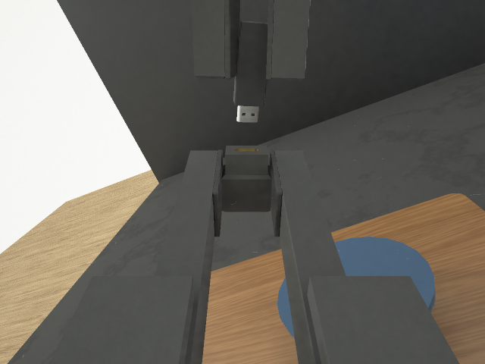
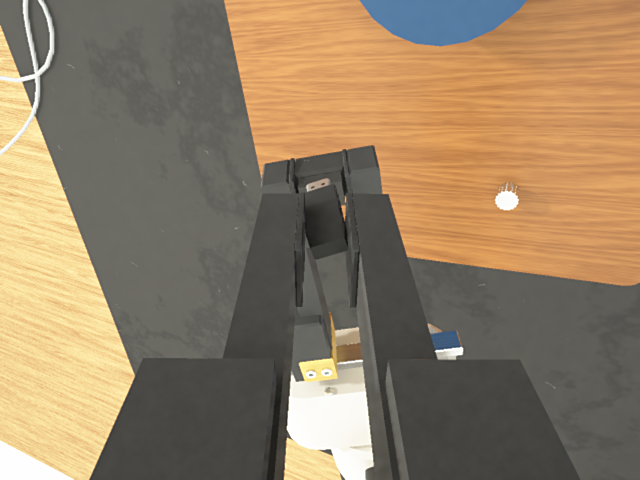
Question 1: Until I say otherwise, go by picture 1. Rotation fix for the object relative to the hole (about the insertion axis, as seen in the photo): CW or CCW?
CW
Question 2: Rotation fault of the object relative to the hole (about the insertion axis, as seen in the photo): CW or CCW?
CCW
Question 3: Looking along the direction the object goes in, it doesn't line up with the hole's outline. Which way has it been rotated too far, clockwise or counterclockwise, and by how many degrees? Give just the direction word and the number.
counterclockwise 7
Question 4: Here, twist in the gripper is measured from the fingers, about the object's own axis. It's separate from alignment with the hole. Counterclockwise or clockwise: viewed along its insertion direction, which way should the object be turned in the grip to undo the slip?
It should be turned clockwise in the grip.
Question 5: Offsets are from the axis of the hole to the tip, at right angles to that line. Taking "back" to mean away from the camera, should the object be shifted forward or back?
forward
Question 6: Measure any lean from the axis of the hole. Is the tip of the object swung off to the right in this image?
No.
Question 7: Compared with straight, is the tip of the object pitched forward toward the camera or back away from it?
The tip is pitched back away from the camera.
